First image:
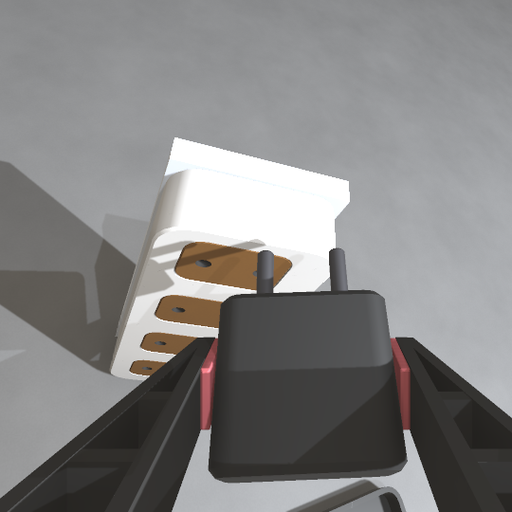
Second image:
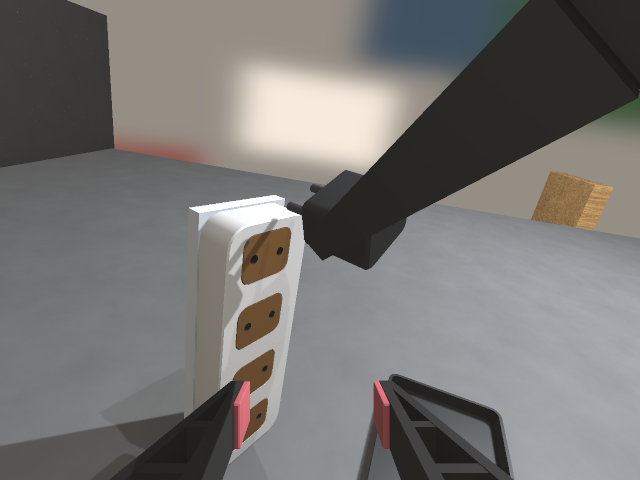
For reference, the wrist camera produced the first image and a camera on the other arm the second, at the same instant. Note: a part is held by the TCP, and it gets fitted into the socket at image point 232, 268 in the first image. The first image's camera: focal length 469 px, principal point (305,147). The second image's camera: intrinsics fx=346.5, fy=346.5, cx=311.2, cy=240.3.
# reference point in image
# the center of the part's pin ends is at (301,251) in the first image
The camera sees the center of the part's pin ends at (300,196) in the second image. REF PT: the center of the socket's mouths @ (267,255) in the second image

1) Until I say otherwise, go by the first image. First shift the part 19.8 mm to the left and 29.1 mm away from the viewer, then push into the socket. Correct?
No. Swing the part's rear end 2° to the left and 2° toward the viewer, pivoting on its tip. Twist it 22° clockwise, as seen from its rear end. Then make that move, and push it straight in.
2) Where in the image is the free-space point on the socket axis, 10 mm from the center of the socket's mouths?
(229,298)
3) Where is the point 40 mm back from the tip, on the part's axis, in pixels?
(306,422)
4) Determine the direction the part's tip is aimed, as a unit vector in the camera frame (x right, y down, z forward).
[-0.04, -0.79, 0.61]
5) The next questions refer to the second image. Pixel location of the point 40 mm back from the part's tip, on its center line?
(370,222)
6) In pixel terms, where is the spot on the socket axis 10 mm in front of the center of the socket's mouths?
(281,262)
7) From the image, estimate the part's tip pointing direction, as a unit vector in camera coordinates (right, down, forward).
[-0.80, -0.35, 0.48]
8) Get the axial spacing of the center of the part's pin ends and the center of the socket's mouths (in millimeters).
8.3 mm
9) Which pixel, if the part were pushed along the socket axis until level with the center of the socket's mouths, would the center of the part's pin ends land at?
(288,191)
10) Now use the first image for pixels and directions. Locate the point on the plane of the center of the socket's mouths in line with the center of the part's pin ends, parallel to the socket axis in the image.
(301,225)
